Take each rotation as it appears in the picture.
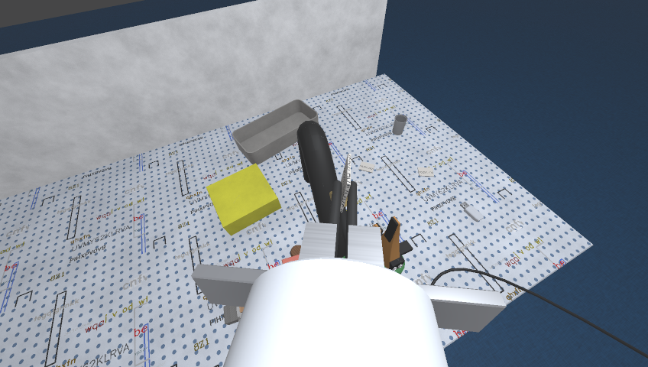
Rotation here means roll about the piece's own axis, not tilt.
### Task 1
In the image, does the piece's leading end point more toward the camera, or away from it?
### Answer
away

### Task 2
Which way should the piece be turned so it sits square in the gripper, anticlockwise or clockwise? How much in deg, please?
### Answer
9 degrees anticlockwise

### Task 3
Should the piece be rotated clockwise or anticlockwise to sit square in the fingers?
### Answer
anticlockwise
